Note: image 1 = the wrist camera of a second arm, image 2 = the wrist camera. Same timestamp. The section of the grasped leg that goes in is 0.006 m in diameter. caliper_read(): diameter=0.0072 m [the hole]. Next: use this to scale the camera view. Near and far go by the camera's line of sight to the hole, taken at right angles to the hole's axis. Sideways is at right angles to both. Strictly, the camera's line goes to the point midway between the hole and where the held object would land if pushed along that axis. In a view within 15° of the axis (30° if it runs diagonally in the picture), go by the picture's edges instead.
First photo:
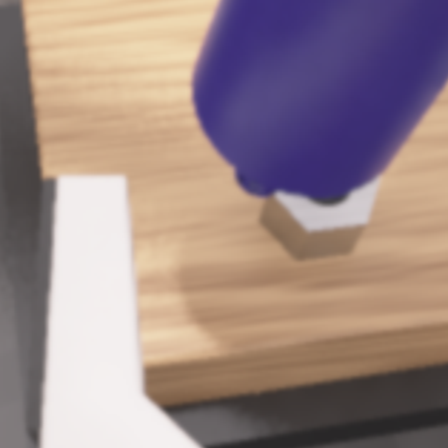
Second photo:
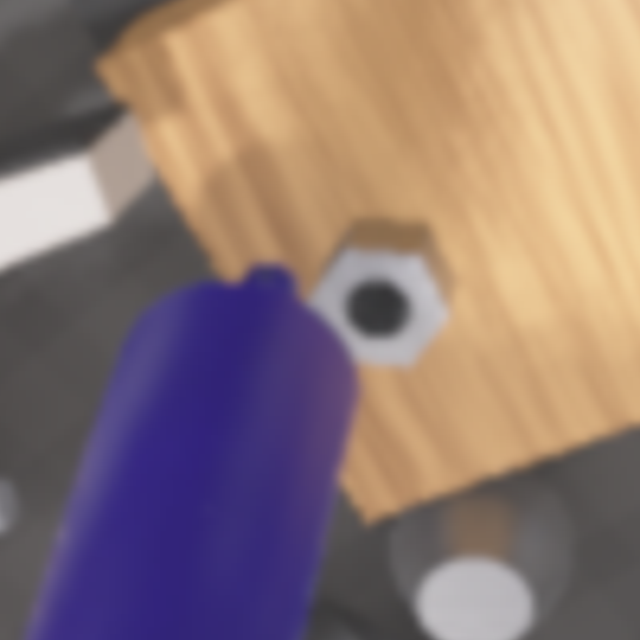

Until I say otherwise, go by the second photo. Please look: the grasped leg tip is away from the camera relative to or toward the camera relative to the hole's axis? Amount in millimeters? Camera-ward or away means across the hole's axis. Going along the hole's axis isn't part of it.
toward, 5 mm
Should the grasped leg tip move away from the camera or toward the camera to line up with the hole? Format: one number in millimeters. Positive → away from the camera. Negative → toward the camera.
+5
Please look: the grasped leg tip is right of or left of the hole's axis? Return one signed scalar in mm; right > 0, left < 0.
-11
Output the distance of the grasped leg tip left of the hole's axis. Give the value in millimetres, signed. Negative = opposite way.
+11
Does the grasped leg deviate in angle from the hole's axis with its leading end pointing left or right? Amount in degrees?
left, 2°
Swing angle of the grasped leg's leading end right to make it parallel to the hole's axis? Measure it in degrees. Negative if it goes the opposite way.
+2
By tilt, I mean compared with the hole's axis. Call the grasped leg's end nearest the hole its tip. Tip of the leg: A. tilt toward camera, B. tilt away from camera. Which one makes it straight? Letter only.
B
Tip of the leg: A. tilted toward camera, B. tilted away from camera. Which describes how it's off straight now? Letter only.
A
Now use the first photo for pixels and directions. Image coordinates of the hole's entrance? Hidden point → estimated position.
x=325, y=181
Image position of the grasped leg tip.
x=258, y=175
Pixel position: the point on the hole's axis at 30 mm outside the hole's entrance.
x=382, y=34
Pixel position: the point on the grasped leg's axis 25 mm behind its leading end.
x=326, y=46
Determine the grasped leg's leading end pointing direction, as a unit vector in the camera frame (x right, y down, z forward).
[-0.18, 0.48, 0.86]
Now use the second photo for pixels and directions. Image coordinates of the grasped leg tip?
x=269, y=285
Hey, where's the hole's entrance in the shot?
x=378, y=309
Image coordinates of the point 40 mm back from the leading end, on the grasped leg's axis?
x=187, y=558
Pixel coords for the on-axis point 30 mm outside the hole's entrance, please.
x=336, y=455
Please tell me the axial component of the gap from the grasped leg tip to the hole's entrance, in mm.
12 mm
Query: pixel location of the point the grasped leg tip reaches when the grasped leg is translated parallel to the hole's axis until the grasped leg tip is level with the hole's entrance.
x=290, y=236
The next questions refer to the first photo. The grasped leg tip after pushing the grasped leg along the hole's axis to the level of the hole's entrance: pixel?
x=245, y=223
